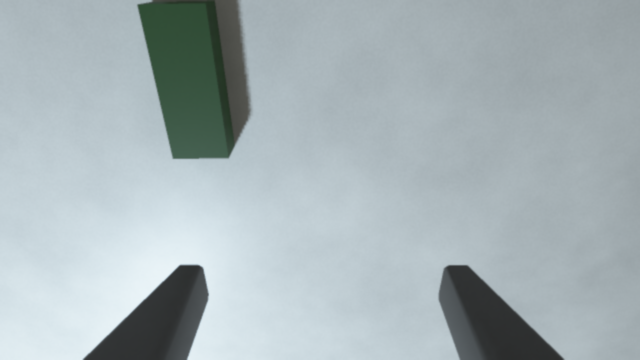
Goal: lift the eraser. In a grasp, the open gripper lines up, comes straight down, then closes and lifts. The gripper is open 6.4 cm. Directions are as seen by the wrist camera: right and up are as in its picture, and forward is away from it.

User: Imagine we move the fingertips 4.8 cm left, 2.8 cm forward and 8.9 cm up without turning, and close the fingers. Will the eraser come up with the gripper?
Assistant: Yes

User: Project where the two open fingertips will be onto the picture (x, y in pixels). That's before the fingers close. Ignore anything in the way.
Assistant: [91, 3] and [275, 2]

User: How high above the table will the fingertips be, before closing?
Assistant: 0.4 cm

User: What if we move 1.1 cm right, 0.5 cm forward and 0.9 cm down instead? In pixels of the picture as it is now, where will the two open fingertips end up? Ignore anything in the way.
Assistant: [250, 309] and [473, 310]

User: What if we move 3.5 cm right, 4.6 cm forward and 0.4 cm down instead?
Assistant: [329, 258] and [491, 259]

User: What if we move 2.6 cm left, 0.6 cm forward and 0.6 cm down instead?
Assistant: [123, 296] and [344, 297]

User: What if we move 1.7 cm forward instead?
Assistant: [222, 266] and [423, 267]
